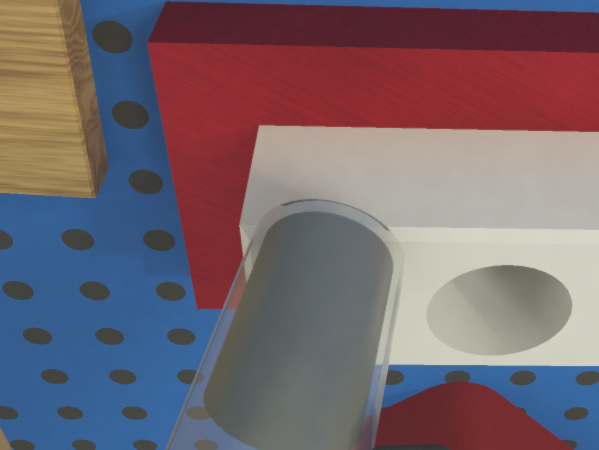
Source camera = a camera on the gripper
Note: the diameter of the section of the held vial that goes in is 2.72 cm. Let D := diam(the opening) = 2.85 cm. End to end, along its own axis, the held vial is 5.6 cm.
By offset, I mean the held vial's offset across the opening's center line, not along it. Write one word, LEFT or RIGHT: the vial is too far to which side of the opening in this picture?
LEFT
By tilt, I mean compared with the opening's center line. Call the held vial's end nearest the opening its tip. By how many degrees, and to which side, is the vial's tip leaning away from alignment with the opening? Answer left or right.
10 degrees, right
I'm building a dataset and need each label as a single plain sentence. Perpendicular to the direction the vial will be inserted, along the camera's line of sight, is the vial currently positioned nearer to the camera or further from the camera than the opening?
It is positioned nearer to the camera.
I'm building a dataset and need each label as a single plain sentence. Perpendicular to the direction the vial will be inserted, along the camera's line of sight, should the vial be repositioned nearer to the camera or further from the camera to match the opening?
It should be repositioned further from the camera.
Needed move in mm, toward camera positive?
-23.4 mm
